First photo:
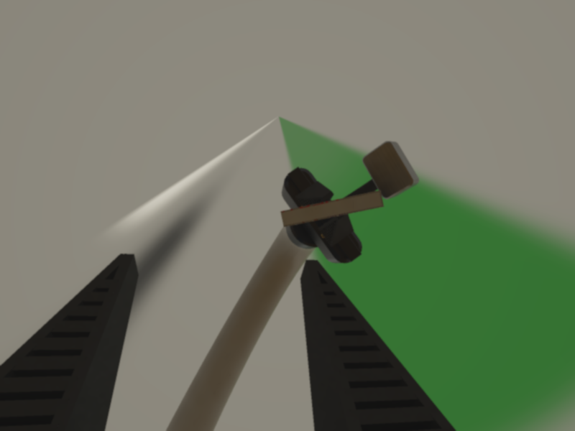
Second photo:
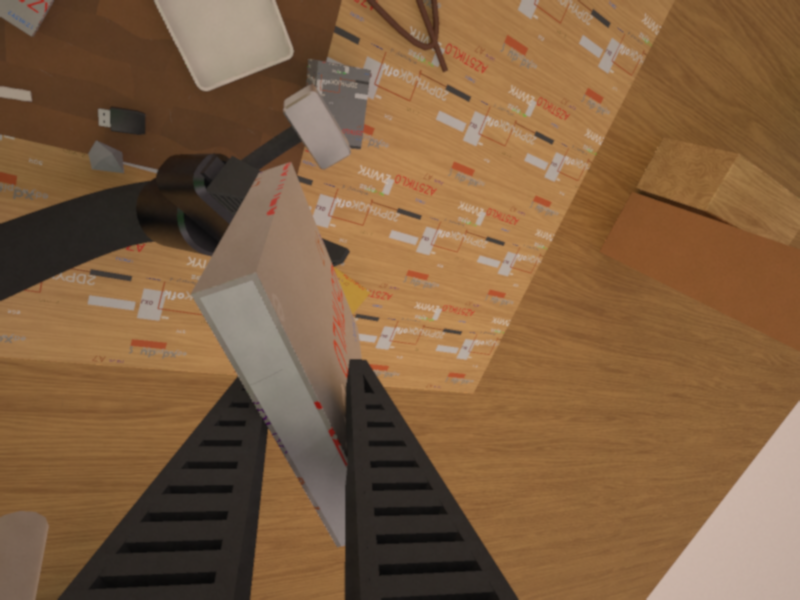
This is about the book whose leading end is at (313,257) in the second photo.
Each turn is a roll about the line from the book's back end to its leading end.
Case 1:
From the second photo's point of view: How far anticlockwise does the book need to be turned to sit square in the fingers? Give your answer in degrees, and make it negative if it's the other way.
-24

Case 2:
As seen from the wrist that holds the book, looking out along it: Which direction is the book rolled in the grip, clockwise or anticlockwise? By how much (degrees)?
anticlockwise, 24°

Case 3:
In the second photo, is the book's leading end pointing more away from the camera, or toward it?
away

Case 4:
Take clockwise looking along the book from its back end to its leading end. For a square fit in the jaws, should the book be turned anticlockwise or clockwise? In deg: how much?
clockwise, 24°
